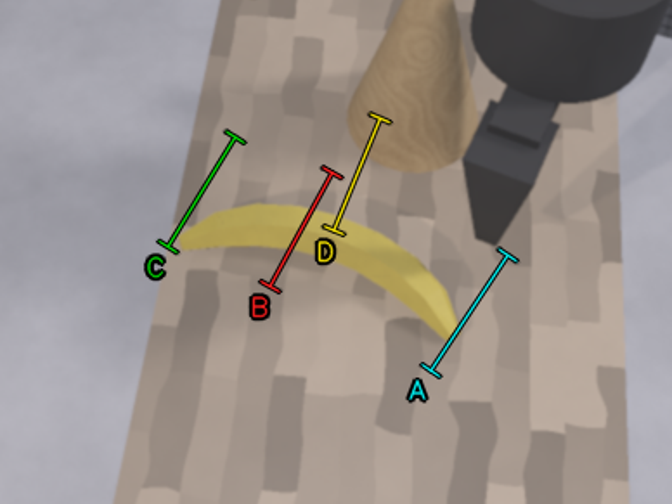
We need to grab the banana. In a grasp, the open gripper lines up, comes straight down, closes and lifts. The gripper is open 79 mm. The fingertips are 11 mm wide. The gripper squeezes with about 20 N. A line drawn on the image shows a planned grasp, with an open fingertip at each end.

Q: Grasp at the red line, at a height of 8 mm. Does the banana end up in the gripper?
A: Yes.
